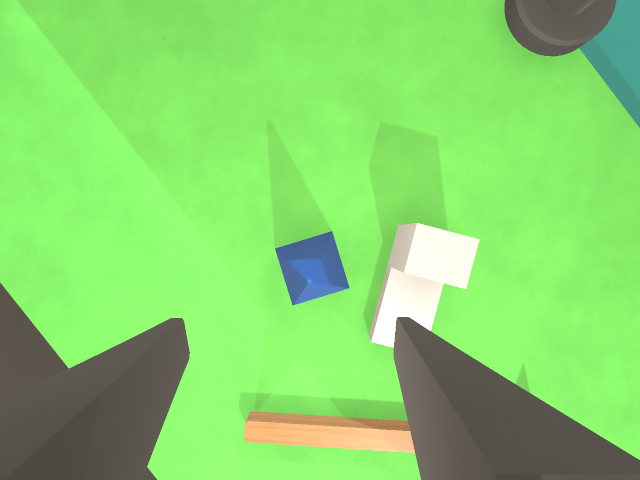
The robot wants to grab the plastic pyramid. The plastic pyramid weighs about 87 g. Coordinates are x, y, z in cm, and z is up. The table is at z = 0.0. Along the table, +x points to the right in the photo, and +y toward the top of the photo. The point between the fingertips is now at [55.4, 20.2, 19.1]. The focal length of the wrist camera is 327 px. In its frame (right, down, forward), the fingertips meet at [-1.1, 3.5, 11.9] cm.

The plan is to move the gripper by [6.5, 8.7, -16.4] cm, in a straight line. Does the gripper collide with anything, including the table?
No

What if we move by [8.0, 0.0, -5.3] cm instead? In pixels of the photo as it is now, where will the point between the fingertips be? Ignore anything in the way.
[450, 305]

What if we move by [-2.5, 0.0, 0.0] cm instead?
[222, 336]
